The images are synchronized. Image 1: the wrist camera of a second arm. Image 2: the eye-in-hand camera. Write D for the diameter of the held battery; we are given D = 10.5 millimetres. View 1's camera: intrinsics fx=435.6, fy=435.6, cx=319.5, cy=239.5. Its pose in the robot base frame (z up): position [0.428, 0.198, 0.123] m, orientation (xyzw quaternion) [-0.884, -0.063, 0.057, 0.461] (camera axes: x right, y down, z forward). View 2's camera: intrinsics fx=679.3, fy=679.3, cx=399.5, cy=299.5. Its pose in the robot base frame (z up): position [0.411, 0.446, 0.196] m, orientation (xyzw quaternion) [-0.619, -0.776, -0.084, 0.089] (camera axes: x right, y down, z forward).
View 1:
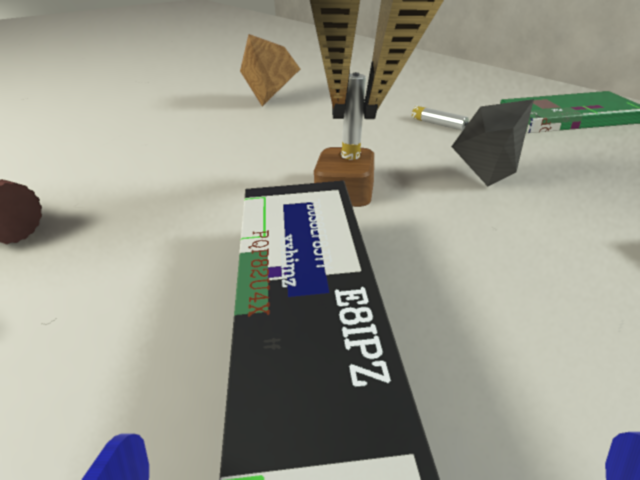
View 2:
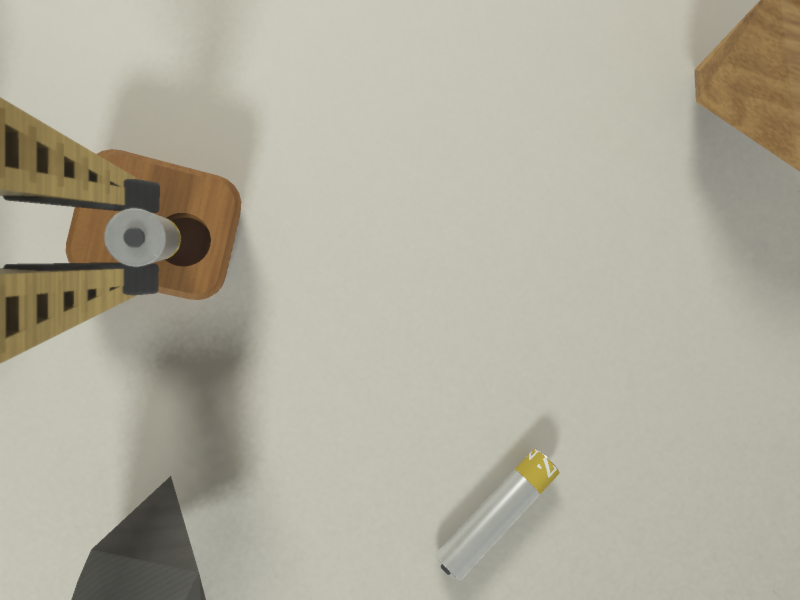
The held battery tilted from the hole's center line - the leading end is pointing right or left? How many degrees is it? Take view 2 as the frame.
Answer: left, 0.3 degrees
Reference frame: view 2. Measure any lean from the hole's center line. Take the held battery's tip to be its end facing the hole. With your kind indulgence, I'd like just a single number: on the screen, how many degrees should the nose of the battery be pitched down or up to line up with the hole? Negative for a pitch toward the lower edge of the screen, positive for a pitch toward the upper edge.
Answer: -3.7°
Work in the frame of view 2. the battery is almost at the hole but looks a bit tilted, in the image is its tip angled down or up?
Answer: its tip is angled up.
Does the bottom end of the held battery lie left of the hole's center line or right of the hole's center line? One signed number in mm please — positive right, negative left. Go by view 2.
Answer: -5.6
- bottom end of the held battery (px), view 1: (350, 156)
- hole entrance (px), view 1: (349, 154)
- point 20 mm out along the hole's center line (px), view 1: (349, 120)
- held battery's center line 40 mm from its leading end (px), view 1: (355, 83)
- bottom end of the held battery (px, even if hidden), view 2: (158, 238)
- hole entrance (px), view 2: (183, 239)
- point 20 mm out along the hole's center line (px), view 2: (176, 233)
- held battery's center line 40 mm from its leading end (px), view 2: (137, 237)
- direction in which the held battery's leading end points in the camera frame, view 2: [-0.25, -0.08, 0.97]
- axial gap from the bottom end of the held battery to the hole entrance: 1.3 mm
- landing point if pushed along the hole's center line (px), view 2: (158, 238)
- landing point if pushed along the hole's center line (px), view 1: (350, 158)
